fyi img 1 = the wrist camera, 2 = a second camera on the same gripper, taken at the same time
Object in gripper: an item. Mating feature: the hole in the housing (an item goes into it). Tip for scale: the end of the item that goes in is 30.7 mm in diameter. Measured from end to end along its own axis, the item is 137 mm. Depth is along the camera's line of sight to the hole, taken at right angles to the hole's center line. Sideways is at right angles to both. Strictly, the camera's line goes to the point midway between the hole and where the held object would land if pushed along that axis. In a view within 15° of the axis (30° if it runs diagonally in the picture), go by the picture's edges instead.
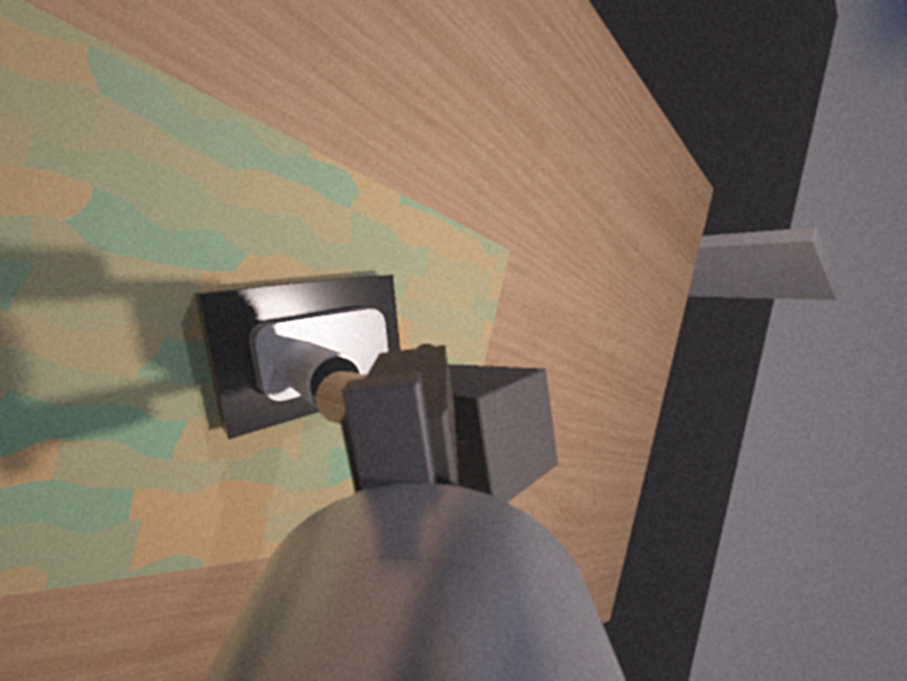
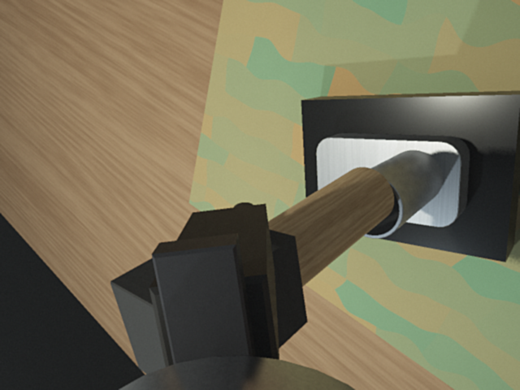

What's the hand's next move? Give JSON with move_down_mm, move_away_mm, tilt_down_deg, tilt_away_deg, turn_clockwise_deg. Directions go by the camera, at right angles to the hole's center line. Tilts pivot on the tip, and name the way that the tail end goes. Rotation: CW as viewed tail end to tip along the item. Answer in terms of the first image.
{"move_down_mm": -6.5, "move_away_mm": -5.2, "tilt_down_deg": 9, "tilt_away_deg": 1, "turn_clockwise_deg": 0}
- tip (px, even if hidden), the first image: x=339, y=396
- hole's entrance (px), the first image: x=336, y=382
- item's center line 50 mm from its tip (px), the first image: x=384, y=406
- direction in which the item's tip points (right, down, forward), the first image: [-0.66, 0.02, 0.75]
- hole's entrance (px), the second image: x=369, y=206
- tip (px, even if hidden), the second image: x=368, y=193
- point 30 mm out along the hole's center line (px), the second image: x=343, y=224
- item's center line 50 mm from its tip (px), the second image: x=312, y=233
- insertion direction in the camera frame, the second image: [0.62, -0.27, 0.74]
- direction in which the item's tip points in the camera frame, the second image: [0.67, -0.37, 0.64]
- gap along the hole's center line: 0.22 cm
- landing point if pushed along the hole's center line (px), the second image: x=370, y=192
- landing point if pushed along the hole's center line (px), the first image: x=337, y=395
